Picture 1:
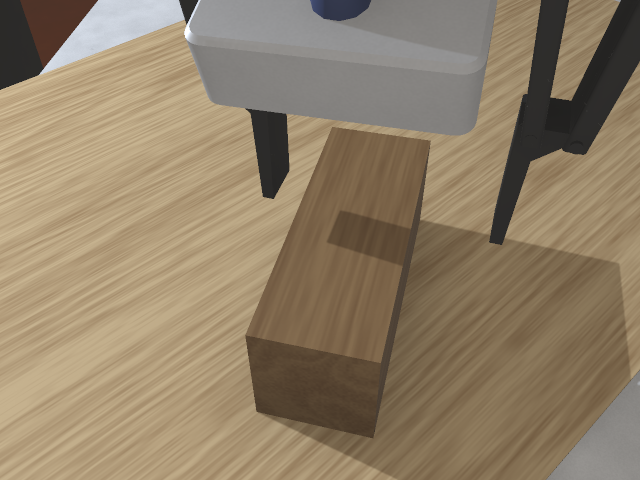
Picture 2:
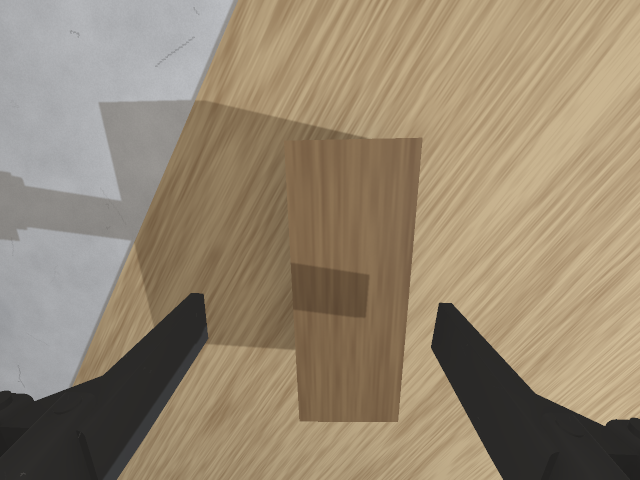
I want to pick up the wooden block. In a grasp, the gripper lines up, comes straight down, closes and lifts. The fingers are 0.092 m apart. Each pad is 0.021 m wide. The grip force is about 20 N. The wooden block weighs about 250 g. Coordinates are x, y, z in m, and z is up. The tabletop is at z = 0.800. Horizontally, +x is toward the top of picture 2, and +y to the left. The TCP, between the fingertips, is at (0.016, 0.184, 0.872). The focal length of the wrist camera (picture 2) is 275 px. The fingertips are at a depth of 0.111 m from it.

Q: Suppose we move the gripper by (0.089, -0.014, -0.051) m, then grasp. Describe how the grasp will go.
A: The fingers miss it, and close on air.

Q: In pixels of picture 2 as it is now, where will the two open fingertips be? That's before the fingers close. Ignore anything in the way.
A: (256, 98) and (447, 104)

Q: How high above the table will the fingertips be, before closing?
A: 0.021 m

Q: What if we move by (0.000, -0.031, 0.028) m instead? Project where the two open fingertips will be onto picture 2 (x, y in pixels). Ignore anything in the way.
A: (269, 370) and (574, 383)

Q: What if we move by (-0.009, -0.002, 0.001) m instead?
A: (213, 338) and (438, 347)

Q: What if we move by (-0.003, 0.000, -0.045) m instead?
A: (239, 276) and (403, 282)

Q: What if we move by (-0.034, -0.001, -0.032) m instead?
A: (240, 337) and (407, 344)
